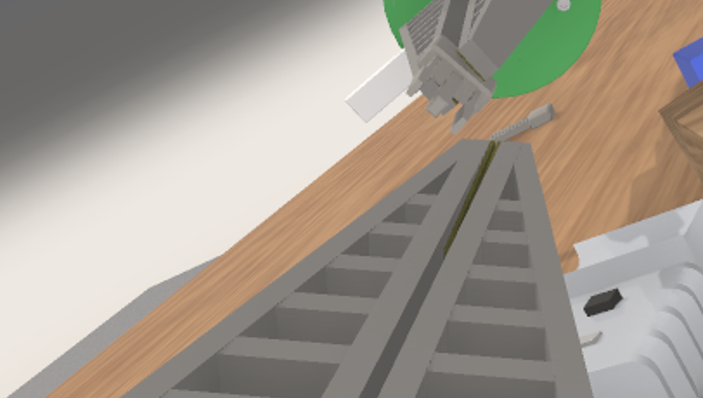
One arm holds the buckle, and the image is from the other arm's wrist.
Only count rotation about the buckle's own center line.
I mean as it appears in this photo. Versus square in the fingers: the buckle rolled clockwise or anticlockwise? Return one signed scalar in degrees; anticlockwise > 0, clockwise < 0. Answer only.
8
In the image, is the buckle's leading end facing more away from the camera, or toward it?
Toward
